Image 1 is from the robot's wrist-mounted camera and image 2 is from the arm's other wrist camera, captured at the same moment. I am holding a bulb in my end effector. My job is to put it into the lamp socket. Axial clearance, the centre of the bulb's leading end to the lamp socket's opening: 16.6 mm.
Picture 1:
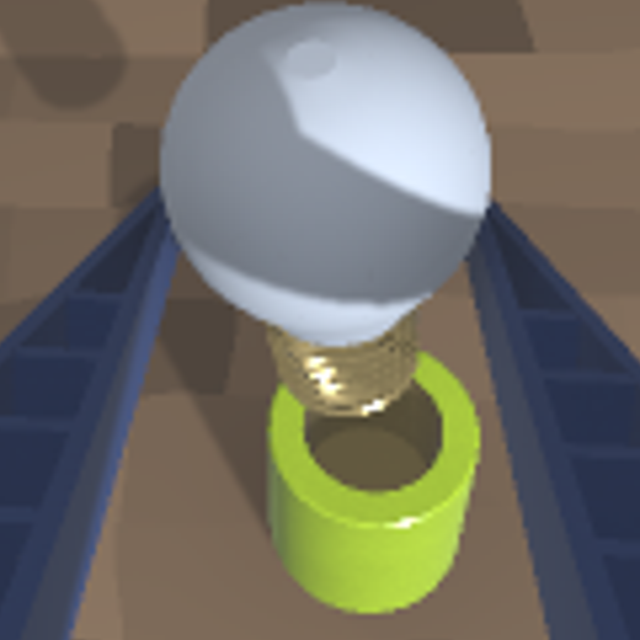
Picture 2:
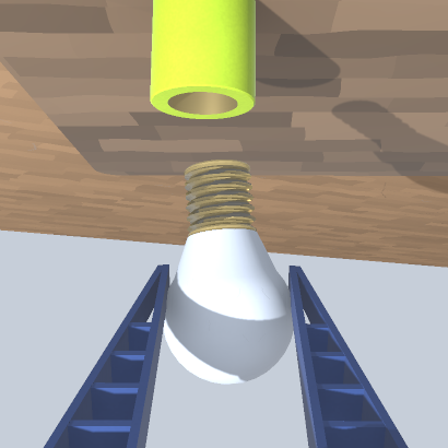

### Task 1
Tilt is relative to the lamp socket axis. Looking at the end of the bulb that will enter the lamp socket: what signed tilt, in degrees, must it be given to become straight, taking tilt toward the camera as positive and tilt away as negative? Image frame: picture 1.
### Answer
2°

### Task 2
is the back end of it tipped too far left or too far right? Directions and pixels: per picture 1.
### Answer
left

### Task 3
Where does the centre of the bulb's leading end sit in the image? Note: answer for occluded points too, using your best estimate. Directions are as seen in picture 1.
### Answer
(346, 354)

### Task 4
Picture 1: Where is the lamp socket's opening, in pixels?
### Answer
(373, 426)

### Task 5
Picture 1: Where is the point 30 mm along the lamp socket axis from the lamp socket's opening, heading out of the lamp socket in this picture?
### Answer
(385, 293)

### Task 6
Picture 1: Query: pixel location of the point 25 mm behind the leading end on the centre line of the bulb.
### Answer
(331, 233)

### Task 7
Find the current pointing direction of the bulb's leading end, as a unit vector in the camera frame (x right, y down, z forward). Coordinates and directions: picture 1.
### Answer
[0.13, 0.63, 0.76]

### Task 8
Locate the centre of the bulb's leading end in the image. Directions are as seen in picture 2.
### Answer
(217, 168)

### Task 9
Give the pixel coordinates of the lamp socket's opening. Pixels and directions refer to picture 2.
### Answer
(202, 103)

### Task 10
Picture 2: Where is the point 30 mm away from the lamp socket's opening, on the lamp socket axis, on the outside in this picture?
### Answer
(200, 221)

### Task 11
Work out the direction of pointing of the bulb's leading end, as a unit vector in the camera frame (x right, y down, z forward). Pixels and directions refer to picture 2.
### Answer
[-0.08, -0.97, 0.22]

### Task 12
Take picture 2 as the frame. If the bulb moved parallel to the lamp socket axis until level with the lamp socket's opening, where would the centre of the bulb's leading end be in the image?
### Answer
(218, 104)

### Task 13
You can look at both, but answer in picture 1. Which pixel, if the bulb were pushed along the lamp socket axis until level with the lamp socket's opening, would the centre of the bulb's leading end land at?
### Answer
(342, 423)

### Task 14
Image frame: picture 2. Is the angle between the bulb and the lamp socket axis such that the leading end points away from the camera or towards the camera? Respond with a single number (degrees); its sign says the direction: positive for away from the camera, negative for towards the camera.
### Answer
2
